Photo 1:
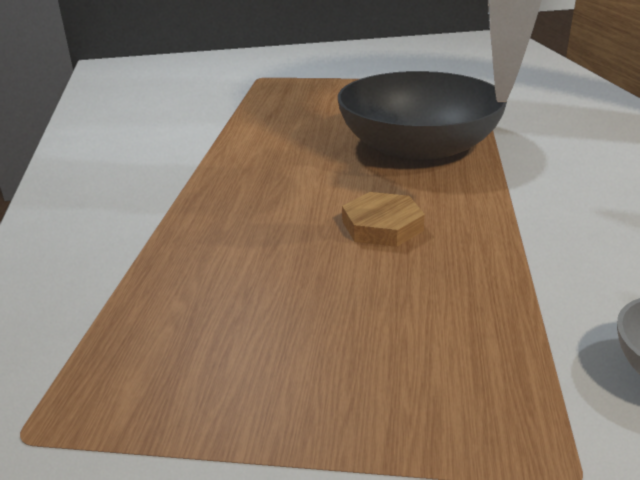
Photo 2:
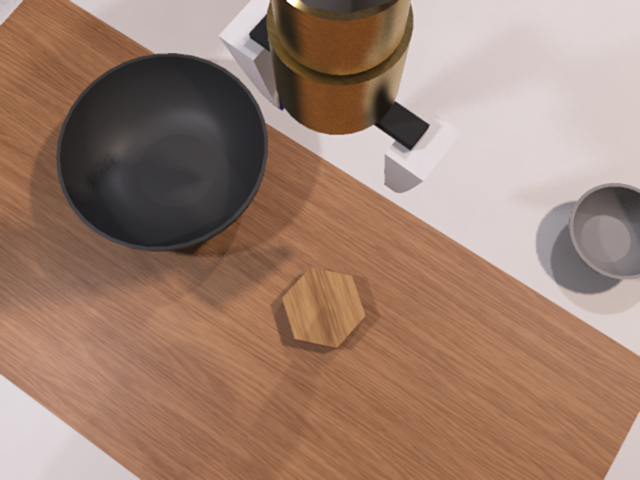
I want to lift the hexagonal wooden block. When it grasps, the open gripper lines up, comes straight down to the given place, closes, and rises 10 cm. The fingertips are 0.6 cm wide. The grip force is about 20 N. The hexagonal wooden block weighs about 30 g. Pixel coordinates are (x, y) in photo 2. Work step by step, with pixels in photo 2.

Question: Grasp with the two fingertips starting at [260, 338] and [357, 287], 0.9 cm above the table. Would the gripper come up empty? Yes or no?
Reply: Way in: clear.
The fingers overlap it by 0.7 cm from their tips.
Width at the pads: 6.1 cm
Once gripped, the pads press on it about 5° from head-on.
Weight: about 30 g
Center of mass: [323, 308], 0.2 cm horizontally from the middle of where it's gripped
The pads can hold that.
Answer: No
